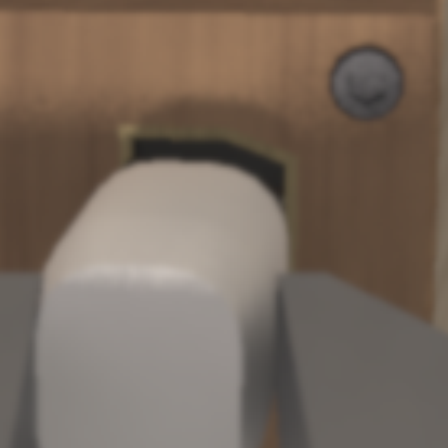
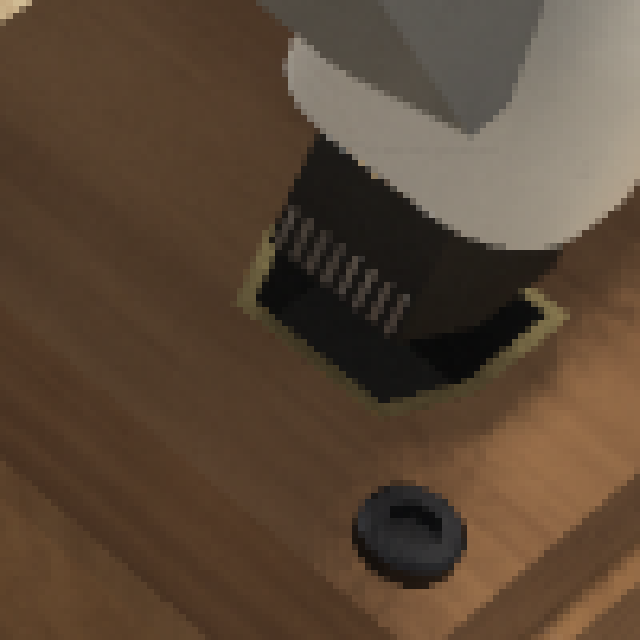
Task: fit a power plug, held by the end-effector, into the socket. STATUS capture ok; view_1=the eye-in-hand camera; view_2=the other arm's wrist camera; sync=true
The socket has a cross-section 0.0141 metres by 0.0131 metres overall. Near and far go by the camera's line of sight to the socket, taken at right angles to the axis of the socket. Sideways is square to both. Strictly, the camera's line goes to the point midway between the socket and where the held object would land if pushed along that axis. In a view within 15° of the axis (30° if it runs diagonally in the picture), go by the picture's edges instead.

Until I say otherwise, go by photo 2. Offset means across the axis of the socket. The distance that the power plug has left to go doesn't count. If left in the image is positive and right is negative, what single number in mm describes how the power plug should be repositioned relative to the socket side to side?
-0.6 mm
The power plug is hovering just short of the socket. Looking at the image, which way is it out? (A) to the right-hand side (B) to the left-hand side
B
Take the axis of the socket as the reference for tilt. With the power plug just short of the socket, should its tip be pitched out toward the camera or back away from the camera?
Back away from the camera
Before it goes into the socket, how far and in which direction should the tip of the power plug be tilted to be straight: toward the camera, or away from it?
5.6° away from the camera
